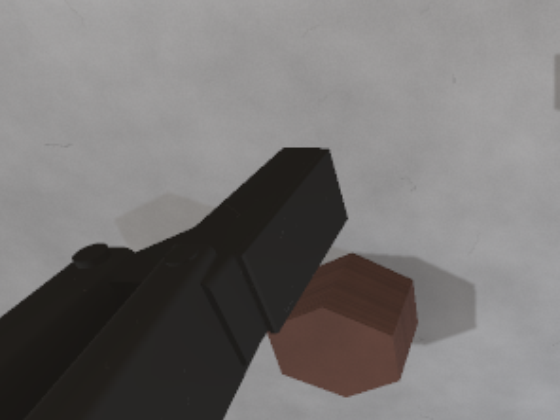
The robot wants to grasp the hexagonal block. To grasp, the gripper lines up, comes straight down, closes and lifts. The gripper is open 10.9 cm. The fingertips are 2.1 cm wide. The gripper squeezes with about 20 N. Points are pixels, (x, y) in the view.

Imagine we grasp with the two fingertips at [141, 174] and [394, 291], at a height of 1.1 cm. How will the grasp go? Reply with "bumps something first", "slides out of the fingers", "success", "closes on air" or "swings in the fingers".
bumps something first
